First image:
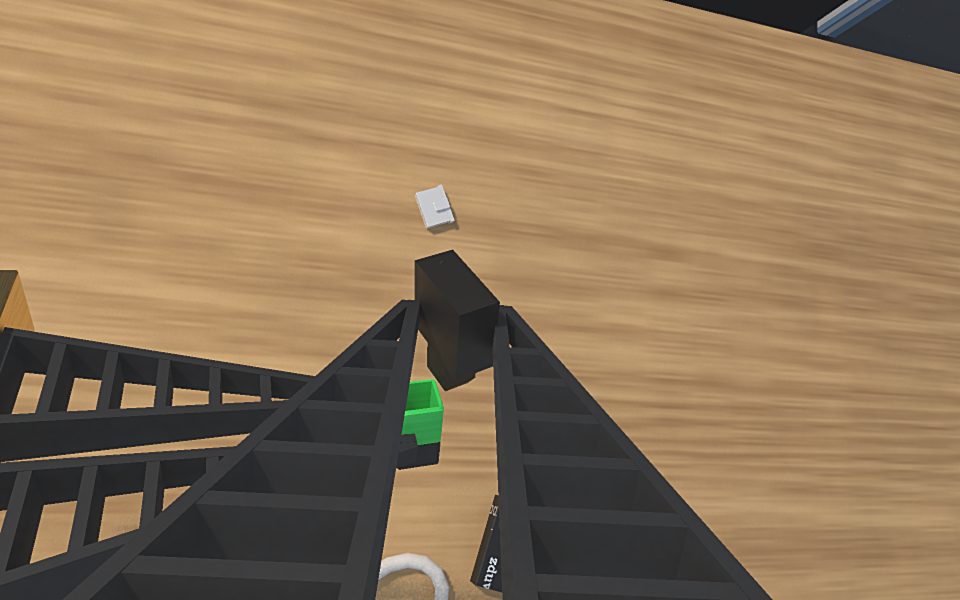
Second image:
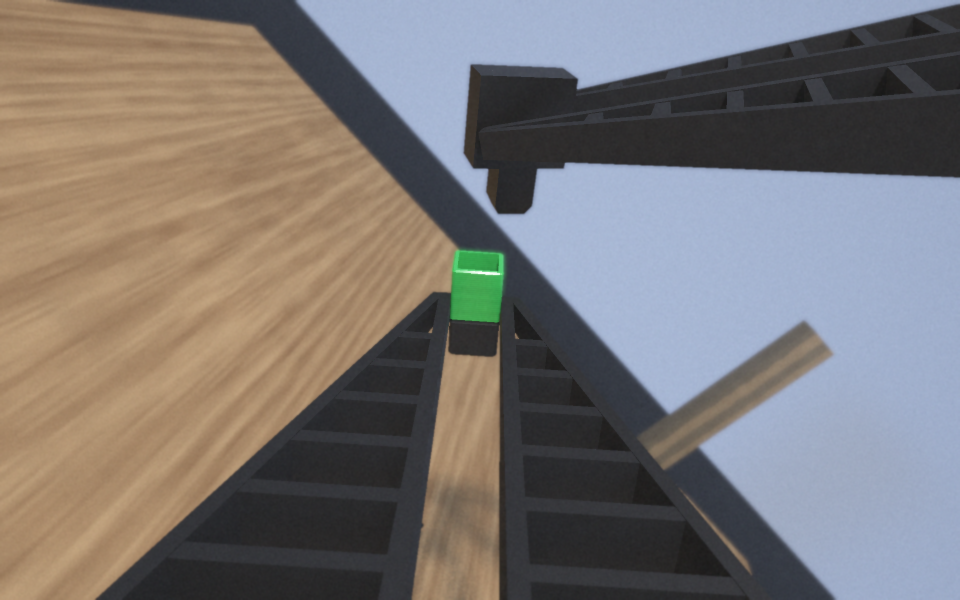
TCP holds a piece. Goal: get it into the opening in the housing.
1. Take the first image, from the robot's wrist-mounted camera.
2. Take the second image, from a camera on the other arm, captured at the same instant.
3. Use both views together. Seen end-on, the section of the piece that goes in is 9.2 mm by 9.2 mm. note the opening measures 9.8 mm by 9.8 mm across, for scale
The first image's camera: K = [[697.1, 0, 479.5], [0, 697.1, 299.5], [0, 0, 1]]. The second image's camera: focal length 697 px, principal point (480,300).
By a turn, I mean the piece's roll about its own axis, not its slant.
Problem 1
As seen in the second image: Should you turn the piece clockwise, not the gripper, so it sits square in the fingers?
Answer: yes
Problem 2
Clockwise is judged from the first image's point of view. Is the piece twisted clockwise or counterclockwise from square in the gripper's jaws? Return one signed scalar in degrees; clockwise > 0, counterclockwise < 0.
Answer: -31
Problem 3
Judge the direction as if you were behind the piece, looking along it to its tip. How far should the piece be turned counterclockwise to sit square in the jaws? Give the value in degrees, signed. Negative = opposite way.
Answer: -31
